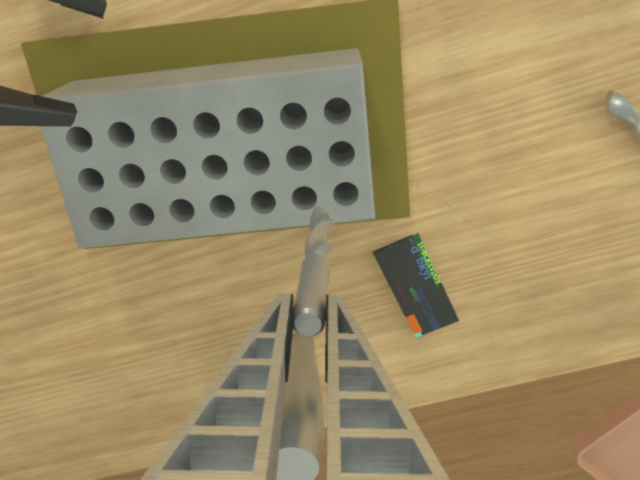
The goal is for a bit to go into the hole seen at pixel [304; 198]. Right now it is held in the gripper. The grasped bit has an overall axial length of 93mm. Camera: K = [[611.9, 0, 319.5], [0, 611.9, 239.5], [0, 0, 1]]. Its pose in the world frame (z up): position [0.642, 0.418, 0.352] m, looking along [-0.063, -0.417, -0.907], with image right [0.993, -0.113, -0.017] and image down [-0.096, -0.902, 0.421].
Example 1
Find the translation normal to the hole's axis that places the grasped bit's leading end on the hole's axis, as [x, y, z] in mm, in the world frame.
[-10.1, -1.5, 0.0]

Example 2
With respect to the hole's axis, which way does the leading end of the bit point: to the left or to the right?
right

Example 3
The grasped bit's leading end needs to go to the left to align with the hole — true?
yes

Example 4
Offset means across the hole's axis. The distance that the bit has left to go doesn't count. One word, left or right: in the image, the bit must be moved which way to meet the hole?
left

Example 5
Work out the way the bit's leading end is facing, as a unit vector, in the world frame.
[0.04, 0.00, -1.00]

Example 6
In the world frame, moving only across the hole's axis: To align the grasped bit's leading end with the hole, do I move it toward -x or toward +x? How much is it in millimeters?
-x, 10.1 mm

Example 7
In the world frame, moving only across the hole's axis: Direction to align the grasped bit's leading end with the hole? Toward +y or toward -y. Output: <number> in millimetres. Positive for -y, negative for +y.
1.5

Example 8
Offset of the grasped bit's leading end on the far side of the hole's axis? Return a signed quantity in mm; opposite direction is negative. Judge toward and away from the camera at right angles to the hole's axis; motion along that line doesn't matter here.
-3.4

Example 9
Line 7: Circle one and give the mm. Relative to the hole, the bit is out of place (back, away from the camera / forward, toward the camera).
Forward, toward the camera, 3.4 mm
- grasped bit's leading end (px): (322, 215)
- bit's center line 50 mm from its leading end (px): (316, 264)
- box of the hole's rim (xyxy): [291, 186, 317, 210]
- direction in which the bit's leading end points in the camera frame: [0.06, -0.42, 0.91]
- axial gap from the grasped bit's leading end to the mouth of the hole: 29.3 mm
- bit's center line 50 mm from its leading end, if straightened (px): (321, 264)
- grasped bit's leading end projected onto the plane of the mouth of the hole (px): (323, 193)
